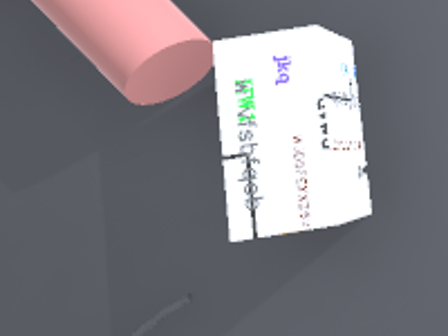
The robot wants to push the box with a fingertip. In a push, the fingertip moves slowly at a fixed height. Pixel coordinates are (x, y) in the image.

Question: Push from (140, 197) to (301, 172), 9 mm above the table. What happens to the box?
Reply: It slides, and turns counterclockwise by about 30° (seen from above).
